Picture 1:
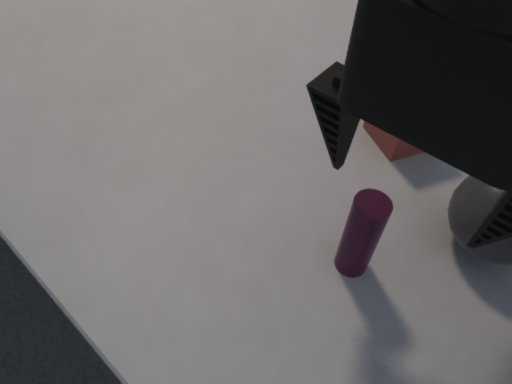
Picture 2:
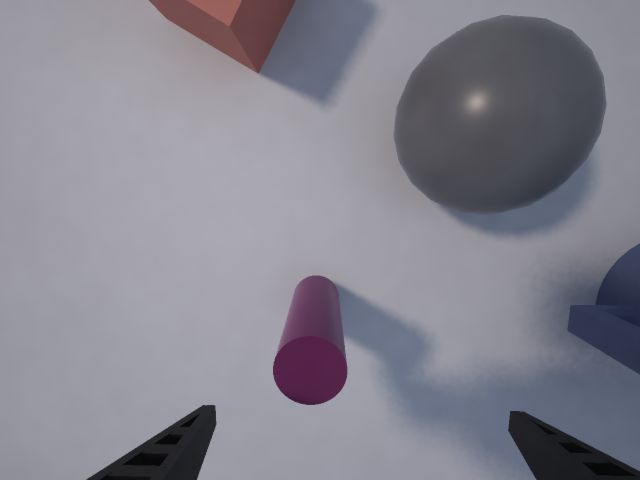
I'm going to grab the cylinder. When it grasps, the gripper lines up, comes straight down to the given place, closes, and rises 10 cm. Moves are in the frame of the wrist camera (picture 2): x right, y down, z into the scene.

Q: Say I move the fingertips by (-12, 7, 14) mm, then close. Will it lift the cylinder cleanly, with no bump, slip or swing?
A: No.
